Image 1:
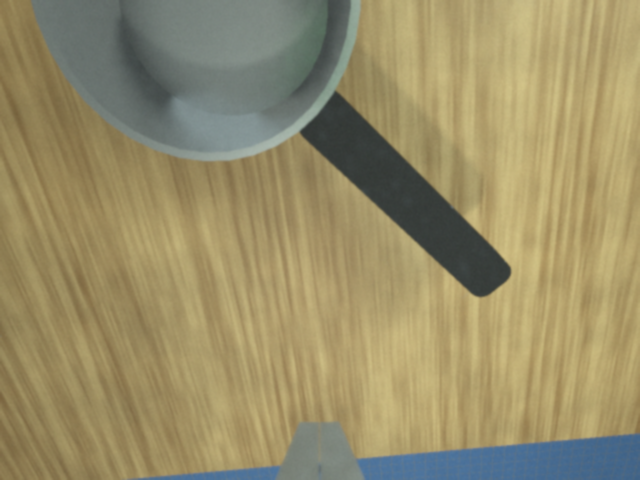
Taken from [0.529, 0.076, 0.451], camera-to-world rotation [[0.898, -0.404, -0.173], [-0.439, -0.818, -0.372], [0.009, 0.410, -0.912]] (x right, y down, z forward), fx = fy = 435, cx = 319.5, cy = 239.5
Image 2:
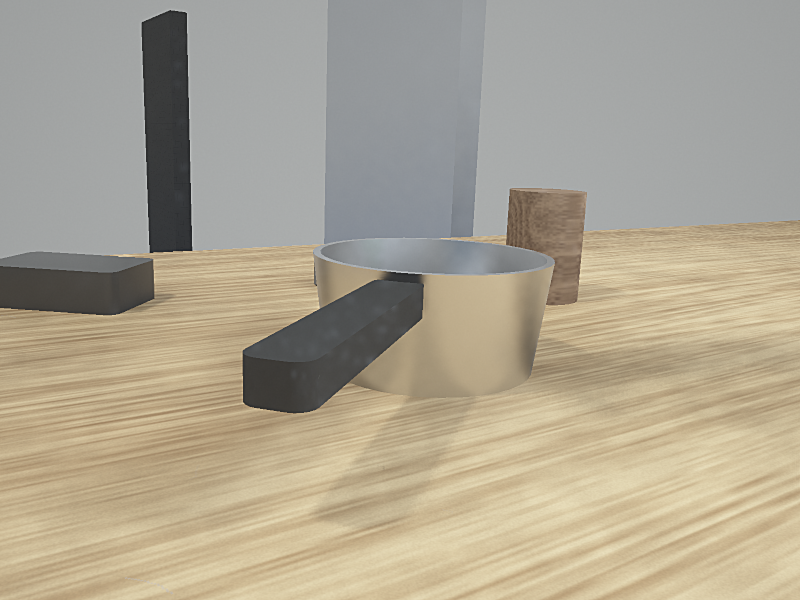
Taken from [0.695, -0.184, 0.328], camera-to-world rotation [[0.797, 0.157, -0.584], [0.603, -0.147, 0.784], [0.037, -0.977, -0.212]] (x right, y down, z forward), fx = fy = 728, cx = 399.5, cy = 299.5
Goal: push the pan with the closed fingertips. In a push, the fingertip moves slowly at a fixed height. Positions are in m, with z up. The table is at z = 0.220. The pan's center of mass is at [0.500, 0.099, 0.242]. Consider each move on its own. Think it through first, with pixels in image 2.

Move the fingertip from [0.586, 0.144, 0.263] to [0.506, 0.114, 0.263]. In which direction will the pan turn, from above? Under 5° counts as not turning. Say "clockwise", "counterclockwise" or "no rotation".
Center of mass: [425, 324]
Path: [634, 296] to [454, 280]
Looking along the push, its line passes 0.012 m right of the center of mass.
Pushing on the right turns it counterclockwise.
Answer: counterclockwise

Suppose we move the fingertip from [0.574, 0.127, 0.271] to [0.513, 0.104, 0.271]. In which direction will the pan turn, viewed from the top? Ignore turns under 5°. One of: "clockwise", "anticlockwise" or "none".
Center of mass: [425, 324]
Path: [598, 278] to [455, 266]
Looking along the push, its line passes 0.001 m right of the center of mass.
That leaves almost no lever to turn it.
Answer: none

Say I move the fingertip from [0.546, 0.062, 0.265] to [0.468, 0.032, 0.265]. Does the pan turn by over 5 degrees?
Center of mass: [425, 324]
Path: [468, 304] to [278, 286]
Looking along the push, its line passes 0.051 m left of the center of mass.
Pushing on the left turns it clockwise.
Answer: Yes.

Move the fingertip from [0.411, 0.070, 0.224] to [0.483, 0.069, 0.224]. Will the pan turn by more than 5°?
Center of mass: [425, 324]
Path: [255, 336] to [356, 365]
Looking along the push, its line passes 0.031 m right of the center of mass.
Pushing on the right turns it counterclockwise.
Answer: Yes

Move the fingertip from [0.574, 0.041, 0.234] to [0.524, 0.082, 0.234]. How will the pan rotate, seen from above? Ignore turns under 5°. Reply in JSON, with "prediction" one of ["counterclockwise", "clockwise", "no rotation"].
Center of mass: [425, 324]
Path: [497, 409] to [445, 358]
Looking along the push, its line passes 0.002 m right of the center of mass.
That leaves almost no lever to turn it.
Answer: {"prediction": "no rotation"}
